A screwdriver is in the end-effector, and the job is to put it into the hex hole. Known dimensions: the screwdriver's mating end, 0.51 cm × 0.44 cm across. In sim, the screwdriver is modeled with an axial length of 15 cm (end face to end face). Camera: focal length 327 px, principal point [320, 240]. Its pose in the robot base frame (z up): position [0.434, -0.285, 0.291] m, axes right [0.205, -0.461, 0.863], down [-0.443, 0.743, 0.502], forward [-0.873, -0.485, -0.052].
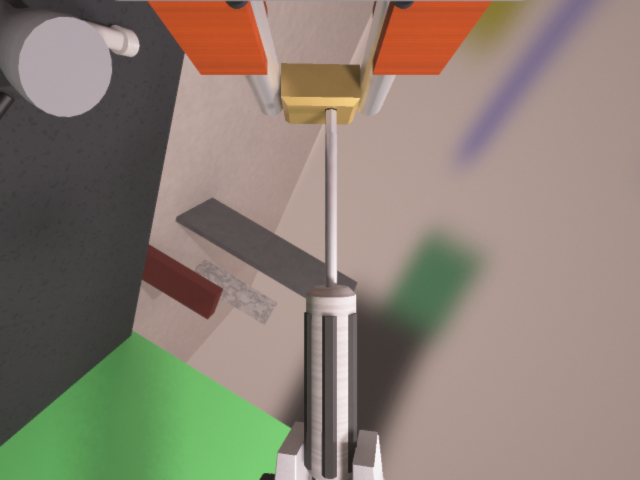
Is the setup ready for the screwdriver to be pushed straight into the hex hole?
Yes. It's lined up and straight, so slide it straight in.

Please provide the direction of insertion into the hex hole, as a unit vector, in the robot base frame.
[0.42, -0.76, -0.50]

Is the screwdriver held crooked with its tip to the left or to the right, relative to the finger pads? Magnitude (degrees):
0°

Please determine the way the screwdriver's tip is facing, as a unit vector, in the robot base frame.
[0.42, -0.76, -0.50]

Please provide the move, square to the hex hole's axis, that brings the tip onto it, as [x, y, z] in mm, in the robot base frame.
[0.3, 0.1, 0.0]

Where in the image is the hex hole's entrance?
[330, 110]

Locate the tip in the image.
[330, 111]

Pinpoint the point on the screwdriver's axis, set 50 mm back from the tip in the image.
[330, 229]

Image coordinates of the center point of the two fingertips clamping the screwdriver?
[330, 441]

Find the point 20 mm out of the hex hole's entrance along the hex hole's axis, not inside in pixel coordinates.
[331, 157]

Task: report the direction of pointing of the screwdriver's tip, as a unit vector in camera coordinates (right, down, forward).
[0.00, -1.00, 0.03]

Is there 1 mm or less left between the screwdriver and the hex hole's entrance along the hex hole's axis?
Yes

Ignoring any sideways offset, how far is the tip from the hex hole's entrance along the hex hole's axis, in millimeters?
0.2 mm

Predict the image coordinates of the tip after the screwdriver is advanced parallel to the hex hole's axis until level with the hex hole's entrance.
[330, 110]

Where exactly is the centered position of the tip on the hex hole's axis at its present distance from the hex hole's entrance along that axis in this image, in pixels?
[330, 110]
